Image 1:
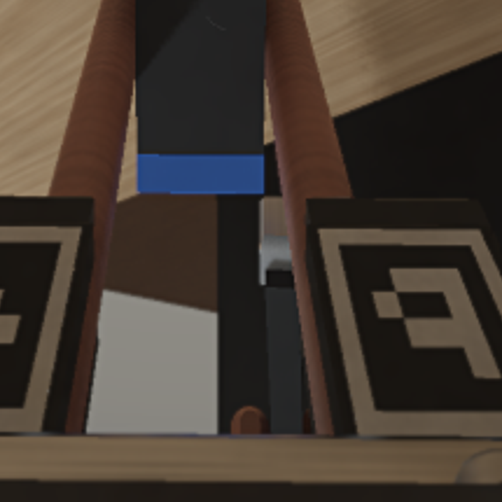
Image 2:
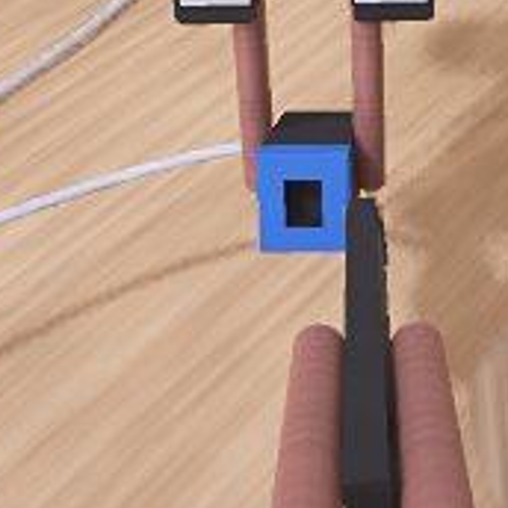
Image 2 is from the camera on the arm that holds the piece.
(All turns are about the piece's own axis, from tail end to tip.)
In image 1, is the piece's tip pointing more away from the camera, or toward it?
toward
